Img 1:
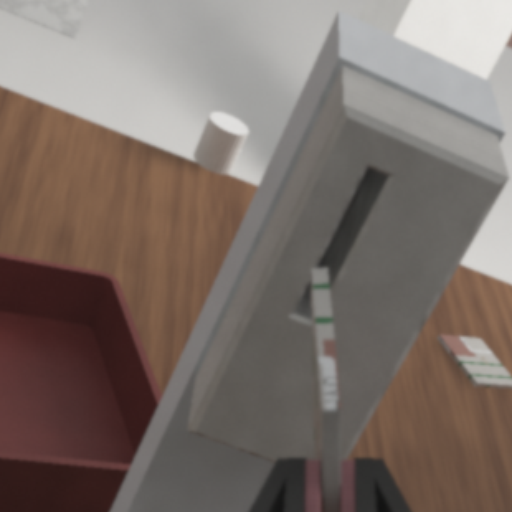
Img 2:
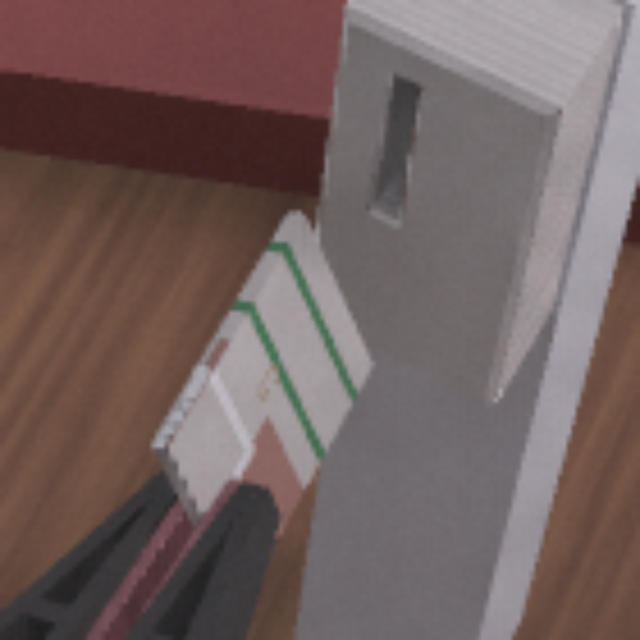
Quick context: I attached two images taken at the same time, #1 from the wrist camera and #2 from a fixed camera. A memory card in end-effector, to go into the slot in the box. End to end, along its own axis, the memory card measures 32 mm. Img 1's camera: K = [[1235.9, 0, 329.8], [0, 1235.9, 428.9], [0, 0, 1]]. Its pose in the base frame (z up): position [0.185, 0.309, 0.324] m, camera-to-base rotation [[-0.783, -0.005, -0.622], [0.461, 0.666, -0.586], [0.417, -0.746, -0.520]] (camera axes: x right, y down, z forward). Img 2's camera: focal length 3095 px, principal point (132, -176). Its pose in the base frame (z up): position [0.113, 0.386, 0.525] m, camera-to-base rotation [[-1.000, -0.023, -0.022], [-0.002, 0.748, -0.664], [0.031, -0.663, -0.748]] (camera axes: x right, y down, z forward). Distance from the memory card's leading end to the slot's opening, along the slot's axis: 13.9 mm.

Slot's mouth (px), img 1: (339, 248)
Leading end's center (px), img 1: (319, 345)
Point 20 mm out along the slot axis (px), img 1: (340, 319)
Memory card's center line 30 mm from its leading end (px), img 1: (330, 484)
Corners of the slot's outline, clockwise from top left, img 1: (367, 168), (389, 177), (313, 323), (293, 315)
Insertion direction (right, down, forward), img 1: [0.00, -0.57, 0.82]
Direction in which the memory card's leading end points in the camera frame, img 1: [-0.05, -0.59, 0.81]
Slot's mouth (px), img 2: (394, 152)
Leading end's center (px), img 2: (332, 288)
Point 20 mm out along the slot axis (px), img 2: (305, 285)
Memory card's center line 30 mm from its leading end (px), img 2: (207, 508)
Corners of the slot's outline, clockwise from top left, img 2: (391, 75), (419, 88), (396, 224), (370, 211)
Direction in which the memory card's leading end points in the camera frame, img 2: [0.46, -0.65, 0.60]
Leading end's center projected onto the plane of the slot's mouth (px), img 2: (392, 197)
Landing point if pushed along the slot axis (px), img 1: (320, 296)
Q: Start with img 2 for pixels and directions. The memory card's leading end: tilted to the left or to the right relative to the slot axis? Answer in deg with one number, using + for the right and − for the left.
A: -3.0
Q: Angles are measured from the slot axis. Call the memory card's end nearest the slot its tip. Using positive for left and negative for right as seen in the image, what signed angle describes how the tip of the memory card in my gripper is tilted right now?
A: 3.0°
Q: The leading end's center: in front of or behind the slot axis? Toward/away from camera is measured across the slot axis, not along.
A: Behind
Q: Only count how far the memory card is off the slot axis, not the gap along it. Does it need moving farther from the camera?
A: No.
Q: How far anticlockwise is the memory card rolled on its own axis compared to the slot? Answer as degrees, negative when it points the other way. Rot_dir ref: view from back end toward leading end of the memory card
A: 24.6
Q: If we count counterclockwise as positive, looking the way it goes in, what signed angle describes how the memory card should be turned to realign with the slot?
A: -24.6°
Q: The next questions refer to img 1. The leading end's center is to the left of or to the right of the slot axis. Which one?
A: Left
